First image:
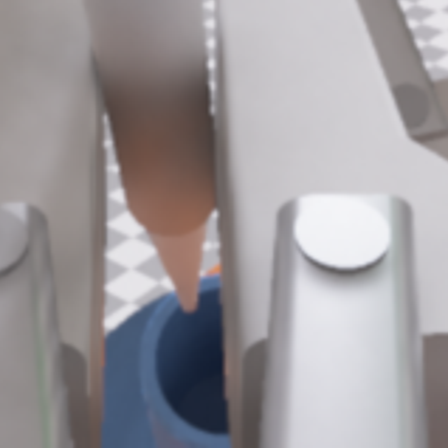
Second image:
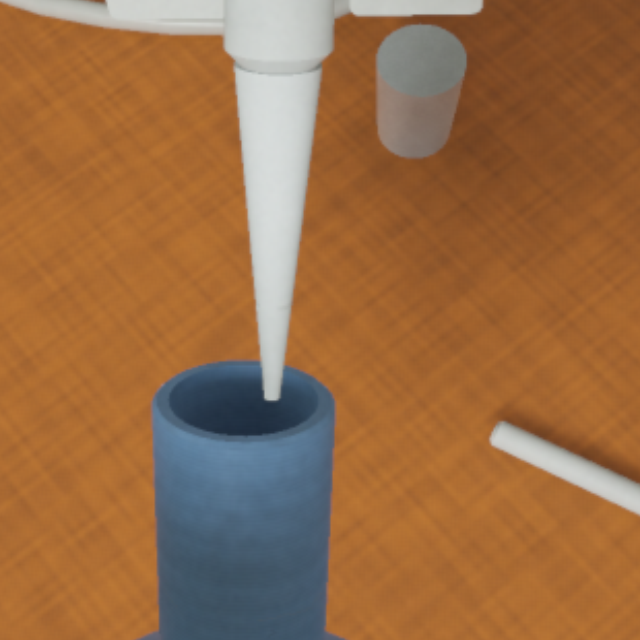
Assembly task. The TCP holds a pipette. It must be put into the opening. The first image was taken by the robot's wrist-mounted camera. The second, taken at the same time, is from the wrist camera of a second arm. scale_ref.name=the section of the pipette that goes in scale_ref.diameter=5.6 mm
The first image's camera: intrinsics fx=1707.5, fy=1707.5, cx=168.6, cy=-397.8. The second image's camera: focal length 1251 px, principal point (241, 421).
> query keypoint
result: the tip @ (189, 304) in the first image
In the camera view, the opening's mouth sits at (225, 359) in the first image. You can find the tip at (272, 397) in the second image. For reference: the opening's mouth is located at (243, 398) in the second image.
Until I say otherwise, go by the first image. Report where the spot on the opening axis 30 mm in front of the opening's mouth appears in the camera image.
(210, 226)
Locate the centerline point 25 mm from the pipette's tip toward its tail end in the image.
(171, 188)
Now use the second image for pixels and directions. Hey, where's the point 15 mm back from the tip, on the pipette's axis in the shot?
(275, 199)
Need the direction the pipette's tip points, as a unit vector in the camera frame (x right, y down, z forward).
[0.00, 0.87, 0.49]
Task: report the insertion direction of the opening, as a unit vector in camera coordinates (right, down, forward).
[0.00, 0.87, 0.49]
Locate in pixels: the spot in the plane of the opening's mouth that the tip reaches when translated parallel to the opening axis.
(271, 425)
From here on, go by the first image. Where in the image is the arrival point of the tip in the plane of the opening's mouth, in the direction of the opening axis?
(190, 314)
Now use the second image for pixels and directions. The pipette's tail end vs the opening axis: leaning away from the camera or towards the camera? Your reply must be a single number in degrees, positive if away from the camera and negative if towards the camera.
-0.2
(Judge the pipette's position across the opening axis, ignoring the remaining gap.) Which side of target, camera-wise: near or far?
Near.
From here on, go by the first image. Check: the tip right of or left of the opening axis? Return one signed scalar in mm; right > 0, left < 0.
-2.3
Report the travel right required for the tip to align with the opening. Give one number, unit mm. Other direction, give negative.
2.3
